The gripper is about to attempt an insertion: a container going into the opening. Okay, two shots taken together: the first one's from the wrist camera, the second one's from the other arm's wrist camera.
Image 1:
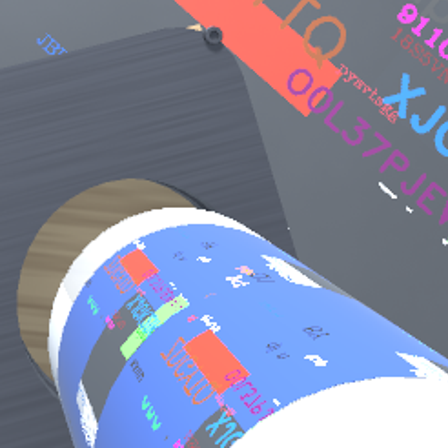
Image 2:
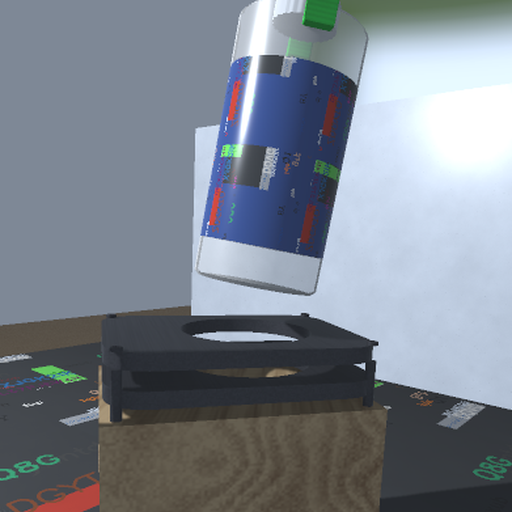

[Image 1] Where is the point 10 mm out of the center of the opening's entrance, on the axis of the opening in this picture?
(147, 310)
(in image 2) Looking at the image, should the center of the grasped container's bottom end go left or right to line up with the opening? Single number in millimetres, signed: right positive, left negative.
-3.7
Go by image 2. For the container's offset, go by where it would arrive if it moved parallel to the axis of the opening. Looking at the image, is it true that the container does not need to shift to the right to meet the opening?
Yes
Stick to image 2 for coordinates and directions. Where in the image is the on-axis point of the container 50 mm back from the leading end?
(272, 189)
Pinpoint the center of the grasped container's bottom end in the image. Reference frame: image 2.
(254, 283)
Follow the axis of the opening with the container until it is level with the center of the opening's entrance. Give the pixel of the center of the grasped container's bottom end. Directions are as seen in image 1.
(154, 318)
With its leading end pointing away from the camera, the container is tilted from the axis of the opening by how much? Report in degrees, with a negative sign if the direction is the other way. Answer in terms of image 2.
-2
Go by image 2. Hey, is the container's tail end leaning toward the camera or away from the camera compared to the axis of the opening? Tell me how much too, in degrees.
Away, 2°
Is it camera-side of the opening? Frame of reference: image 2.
No.
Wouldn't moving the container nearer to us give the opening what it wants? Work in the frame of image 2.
Yes
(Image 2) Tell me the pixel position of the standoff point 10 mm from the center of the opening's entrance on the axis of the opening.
(246, 310)
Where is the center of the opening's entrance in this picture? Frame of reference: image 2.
(245, 329)
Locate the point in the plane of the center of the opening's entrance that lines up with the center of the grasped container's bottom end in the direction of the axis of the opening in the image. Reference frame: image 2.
(252, 328)
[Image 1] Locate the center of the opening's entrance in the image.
(139, 303)
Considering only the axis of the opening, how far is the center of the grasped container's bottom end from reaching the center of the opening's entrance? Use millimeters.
24.0 mm
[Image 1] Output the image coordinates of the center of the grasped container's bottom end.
(176, 336)
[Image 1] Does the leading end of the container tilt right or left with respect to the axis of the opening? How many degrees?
Left, 1°
